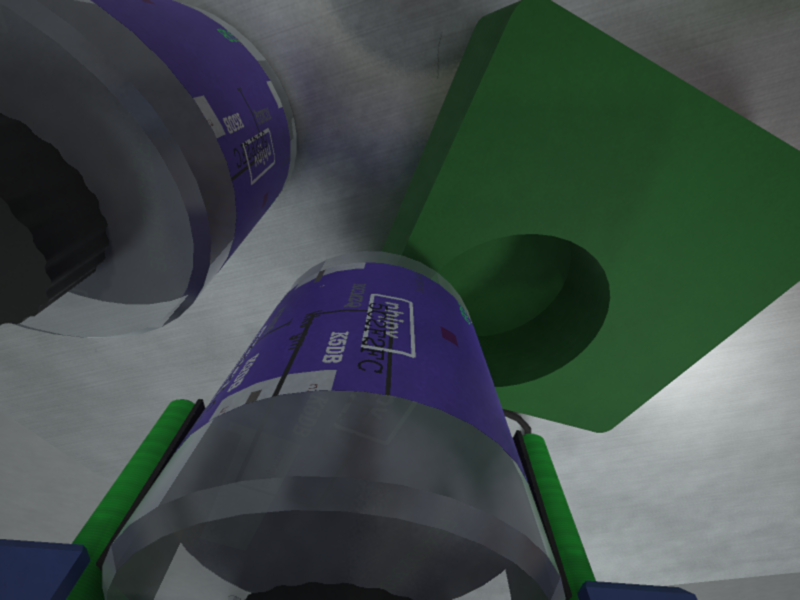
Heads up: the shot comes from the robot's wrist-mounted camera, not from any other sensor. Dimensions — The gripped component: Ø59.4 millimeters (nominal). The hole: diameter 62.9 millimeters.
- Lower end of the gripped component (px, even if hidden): [374, 340]
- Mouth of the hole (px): [508, 323]
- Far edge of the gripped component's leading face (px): [394, 406]
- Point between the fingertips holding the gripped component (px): [360, 444]
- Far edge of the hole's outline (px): [511, 385]
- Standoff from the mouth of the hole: 7.0 mm
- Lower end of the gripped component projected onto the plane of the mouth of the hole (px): [375, 326]

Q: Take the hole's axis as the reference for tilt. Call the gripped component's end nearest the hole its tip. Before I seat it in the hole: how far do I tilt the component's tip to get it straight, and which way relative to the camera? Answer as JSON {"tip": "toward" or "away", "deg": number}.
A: {"tip": "toward", "deg": 8.7}

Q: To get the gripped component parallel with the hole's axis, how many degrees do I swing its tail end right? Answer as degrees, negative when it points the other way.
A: -0.3

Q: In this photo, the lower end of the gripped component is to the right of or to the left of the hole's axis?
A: Left

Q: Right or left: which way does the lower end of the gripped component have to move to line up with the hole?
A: Right
